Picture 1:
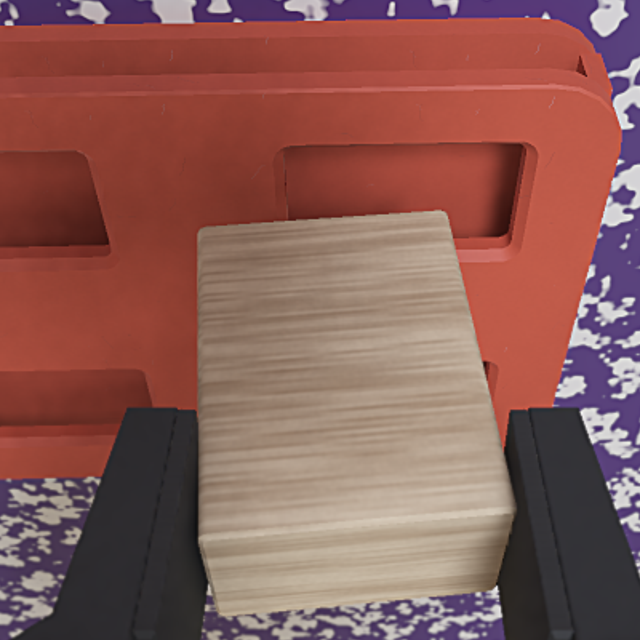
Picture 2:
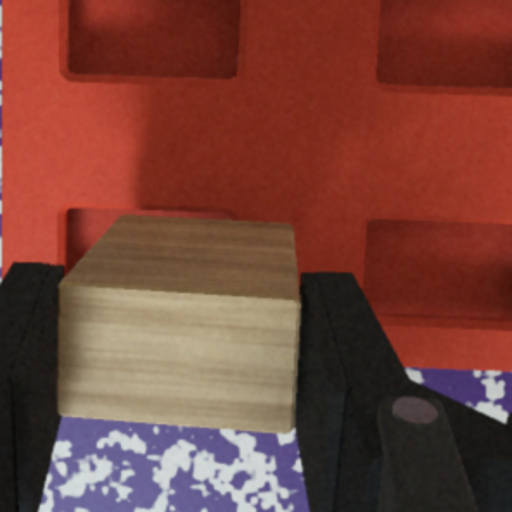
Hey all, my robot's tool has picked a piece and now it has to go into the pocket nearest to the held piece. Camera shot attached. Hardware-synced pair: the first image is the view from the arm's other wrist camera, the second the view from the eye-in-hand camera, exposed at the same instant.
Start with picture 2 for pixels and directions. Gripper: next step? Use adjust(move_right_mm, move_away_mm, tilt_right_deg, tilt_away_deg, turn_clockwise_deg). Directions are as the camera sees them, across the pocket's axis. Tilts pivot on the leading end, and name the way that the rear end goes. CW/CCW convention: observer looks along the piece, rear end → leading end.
adjust(-11.5, 3.4, 4, 0, 0)

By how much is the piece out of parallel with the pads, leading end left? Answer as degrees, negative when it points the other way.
-5.8
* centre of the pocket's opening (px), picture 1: (403, 207)
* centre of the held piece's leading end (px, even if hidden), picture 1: (324, 267)
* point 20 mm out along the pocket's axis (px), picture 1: (412, 306)
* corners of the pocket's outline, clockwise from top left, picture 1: (282, 153), (529, 149), (511, 255), (289, 259)
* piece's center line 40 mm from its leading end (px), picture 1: (353, 512)
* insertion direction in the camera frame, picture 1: [-0.03, -0.76, 0.65]
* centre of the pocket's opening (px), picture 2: (146, 260)
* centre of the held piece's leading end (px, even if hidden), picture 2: (203, 268)
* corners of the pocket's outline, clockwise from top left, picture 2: (64, 208), (232, 214), (228, 312), (62, 305)
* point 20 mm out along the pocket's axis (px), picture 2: (138, 290)
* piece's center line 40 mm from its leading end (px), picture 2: (180, 340)
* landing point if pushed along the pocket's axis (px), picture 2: (203, 254)
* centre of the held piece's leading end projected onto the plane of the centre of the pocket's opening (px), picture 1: (324, 218)

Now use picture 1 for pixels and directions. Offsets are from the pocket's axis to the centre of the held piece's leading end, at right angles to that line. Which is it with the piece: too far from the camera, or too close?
Too far from the camera, 1.3 mm.
